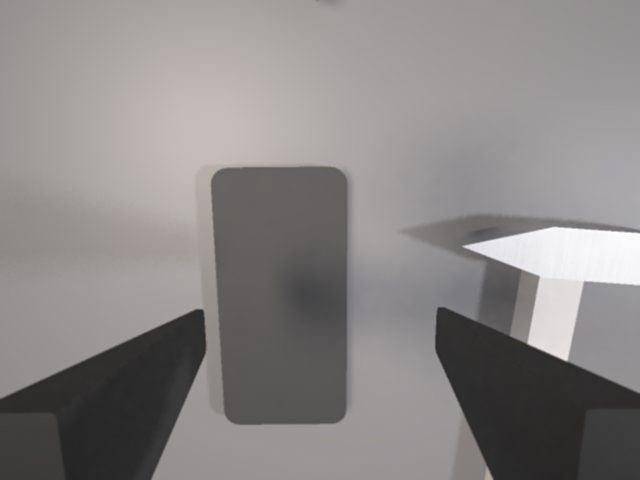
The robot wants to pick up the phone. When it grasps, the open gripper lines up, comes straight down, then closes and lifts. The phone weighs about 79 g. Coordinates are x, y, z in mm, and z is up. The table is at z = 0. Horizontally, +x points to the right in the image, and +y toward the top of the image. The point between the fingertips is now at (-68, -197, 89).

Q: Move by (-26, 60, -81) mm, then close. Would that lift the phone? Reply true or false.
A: false
